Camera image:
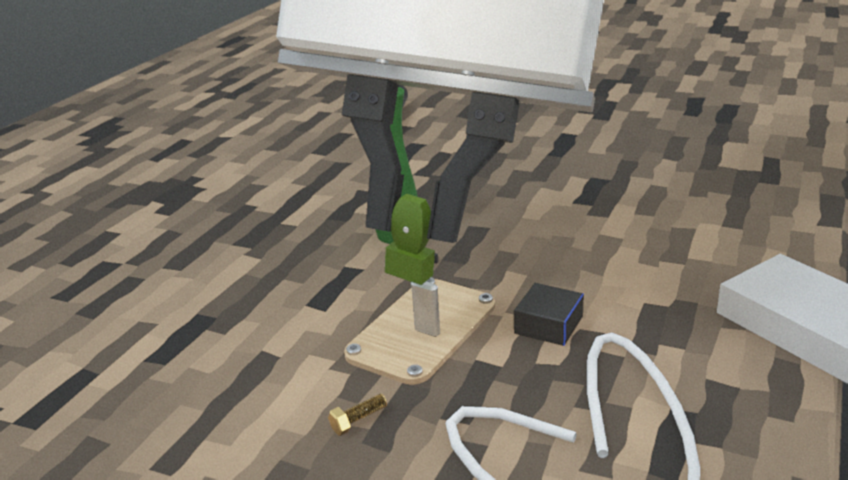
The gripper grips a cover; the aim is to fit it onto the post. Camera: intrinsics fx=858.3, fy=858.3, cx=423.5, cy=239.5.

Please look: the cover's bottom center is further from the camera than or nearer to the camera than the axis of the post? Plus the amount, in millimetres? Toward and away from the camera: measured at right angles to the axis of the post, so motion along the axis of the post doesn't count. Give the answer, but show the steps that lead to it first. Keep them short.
Bottom at (408, 274), post at (424, 282)
Gap along the axis ≈ 10.3 mm
Pushed straight on, it lands at (410, 294)
Its miss has a component of 11.0 px nearer to the camera
Scale that way ≈ 1.24 px/mm
Offset = 11.0 / 1.24 = 8.9 mm
=> Nearer, 8.9 mm

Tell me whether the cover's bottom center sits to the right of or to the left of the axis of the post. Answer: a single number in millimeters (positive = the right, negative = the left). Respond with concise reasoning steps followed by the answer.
Bottom at (408, 274), post at (424, 282)
Gap along the axis ≈ 10.3 mm
Pushed straight on, it lands at (410, 294)
Its miss has a component of 14.7 px to the left
Scale that way ≈ 2.31 px/mm
Offset = 14.7 / 2.31 = 6.4 mm
=> -6.4

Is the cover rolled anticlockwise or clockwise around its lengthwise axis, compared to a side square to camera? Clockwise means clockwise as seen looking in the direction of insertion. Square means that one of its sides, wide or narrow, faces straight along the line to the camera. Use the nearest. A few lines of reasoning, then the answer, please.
Across its bottom, its midline runs from (390, 267) to (427, 280)
Square to the camera, that would run from (387, 273) to (430, 275)
So it's rolled about 29° clockwise
=> Clockwise

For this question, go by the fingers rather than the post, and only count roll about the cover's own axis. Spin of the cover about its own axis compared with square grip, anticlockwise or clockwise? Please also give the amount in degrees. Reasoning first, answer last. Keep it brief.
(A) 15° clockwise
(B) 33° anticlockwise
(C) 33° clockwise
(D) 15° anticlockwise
Across its bottom, its midline runs from (390, 267) to (427, 280)
Square in the fingers, that would run from (388, 270) to (429, 278)
So it's rolled about 15° clockwise
=> A

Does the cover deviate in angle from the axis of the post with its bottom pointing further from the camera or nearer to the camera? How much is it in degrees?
Nearer, 1°

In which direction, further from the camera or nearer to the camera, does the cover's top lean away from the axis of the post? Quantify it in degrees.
Further, 1°
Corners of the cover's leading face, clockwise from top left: (383, 272), (396, 263), (433, 275), (421, 286)
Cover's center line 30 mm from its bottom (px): (412, 210)
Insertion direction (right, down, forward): [0.06, 0.87, 0.49]
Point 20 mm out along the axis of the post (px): (421, 242)
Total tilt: 7°
